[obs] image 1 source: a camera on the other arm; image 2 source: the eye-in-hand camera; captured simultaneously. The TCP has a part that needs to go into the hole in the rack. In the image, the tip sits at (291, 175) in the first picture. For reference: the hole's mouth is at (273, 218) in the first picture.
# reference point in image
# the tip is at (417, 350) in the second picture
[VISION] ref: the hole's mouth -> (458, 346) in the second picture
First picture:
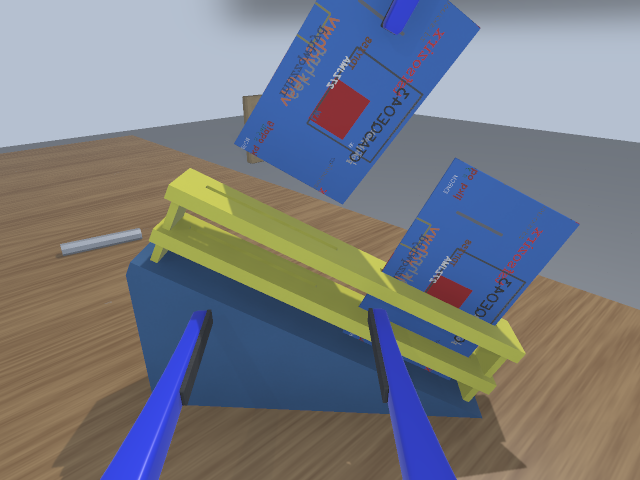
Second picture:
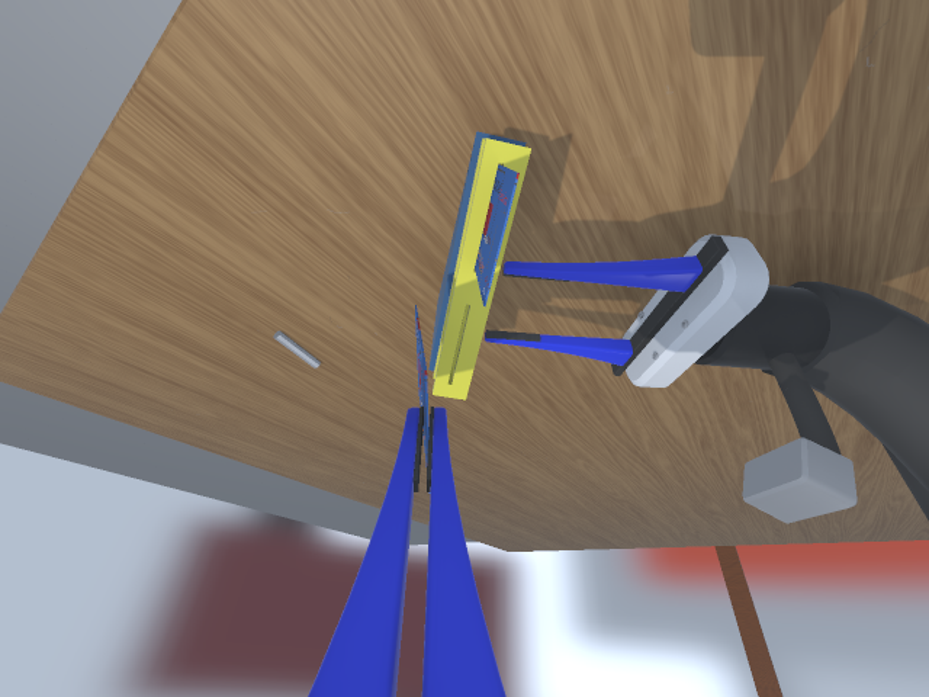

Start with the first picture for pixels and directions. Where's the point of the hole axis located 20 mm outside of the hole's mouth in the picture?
(295, 173)
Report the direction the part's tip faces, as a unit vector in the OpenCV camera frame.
[-0.55, 0.70, 0.46]
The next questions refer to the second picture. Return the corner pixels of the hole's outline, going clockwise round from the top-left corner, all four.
(466, 304), (470, 305), (451, 384), (447, 384)
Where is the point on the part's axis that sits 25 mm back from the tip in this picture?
(419, 368)
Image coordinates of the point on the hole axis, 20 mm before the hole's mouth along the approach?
(459, 363)
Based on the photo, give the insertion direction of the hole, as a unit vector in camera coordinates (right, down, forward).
[-0.02, -0.47, 0.88]
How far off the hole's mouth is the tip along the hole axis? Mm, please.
11 mm
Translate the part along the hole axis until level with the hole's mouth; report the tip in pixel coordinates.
(418, 341)
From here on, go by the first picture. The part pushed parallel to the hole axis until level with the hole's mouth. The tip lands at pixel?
(280, 197)
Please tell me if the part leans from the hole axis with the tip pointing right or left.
left
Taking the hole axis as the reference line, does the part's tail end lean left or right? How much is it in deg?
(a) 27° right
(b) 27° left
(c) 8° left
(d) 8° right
d
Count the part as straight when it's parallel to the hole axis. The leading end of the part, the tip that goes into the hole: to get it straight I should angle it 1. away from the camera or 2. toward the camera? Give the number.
2
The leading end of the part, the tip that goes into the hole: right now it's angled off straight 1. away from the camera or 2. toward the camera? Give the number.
1
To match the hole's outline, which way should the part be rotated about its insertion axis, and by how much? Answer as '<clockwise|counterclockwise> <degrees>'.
clockwise 11
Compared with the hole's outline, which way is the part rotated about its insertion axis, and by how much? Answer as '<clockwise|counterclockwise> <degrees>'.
counterclockwise 11
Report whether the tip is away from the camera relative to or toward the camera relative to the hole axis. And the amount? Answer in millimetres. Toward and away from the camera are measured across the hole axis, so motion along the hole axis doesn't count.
24 mm away
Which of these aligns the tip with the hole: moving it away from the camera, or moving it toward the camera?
toward
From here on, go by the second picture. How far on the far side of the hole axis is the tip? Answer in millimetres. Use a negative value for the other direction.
-3
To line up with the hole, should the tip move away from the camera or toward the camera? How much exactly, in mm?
3 mm away
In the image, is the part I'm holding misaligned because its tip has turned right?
No
